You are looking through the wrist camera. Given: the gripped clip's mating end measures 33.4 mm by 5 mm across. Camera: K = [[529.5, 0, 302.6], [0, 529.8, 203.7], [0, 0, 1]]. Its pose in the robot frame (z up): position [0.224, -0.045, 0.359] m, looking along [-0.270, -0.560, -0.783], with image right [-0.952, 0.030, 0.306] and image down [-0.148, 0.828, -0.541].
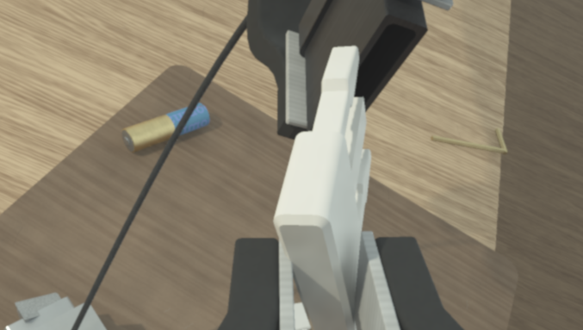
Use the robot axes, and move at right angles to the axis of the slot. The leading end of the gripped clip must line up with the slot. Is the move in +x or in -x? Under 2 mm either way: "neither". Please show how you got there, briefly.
Move right ≈ 1.9 mm, along [-0.89, 0.02, 0.45]
Move away from the camera ≈ -1.2 mm, along [-0.45, -0.04, -0.89]
x: 1.9 × -0.89 + -1.2 × -0.45 = -1.2 mm
Answer: neither
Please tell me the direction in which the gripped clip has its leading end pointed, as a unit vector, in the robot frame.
[-0.22, -0.97, -0.03]
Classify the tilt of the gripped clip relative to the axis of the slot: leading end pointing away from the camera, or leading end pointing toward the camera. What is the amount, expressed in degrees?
away, 9°
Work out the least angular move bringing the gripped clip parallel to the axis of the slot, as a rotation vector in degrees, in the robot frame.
[-4, 1, 13]
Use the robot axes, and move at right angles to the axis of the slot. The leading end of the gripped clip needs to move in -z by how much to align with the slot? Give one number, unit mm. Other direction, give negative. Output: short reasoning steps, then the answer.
Move right ≈ 1.9 mm, along [-0.89, 0.02, 0.45]
Move away from the camera ≈ -1.2 mm, along [-0.45, -0.04, -0.89]
z: 1.9 × 0.45 + -1.2 × -0.89 = 1.9 mm
Answer: -1.9
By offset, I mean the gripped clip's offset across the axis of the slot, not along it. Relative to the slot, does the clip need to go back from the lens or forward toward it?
Forward toward the lens, 1.2 mm.
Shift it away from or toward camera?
Toward
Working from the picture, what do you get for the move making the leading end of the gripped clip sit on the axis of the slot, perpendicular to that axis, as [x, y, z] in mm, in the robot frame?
[-1.2, 0.1, 1.9]
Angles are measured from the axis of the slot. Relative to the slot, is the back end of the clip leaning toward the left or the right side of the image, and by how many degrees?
Toward the left side, 10 degrees
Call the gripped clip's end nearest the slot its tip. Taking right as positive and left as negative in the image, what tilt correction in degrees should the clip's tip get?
-10°
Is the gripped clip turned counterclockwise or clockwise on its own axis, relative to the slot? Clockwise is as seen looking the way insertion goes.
counterclockwise
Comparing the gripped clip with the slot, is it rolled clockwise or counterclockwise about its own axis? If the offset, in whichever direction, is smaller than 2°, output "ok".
counterclockwise
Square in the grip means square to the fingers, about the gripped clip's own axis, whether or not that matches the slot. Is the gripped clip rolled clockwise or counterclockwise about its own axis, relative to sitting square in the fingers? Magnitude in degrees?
counterclockwise, 13°
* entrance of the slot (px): (360, 88)
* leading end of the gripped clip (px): (353, 108)
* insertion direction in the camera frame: [-0.02, -0.85, 0.53]
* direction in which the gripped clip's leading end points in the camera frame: [0.17, -0.76, 0.63]
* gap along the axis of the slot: 4.4 mm
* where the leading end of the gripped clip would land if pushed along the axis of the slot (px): (352, 93)
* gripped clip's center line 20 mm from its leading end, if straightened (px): (360, 187)
